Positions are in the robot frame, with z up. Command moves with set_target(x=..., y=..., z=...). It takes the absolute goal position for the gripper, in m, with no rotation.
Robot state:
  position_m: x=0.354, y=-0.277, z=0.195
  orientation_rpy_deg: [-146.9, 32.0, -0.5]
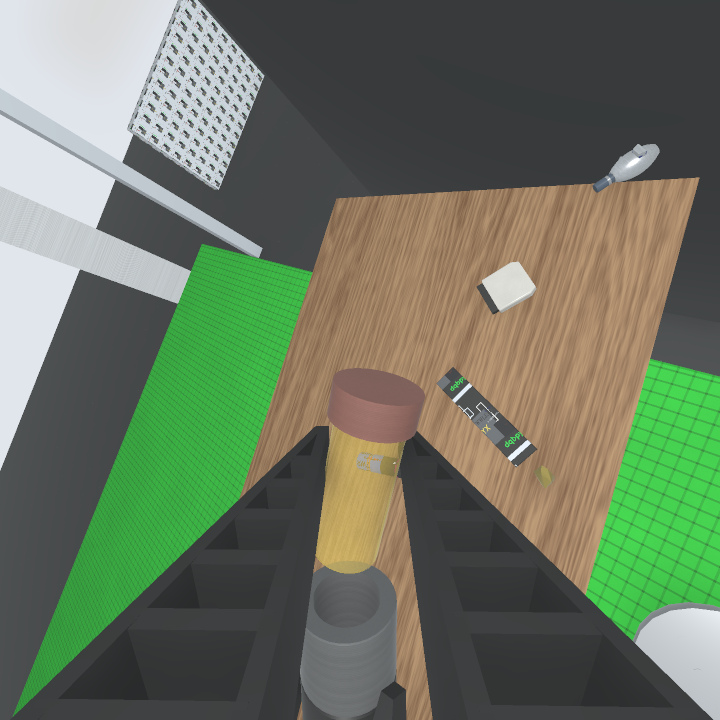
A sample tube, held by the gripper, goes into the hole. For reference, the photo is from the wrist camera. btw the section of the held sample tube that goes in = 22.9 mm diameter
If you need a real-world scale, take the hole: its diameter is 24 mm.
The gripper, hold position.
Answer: set_target(x=0.354, y=-0.277, z=0.195)

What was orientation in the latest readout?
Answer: [-146.9, 32.0, -0.5]
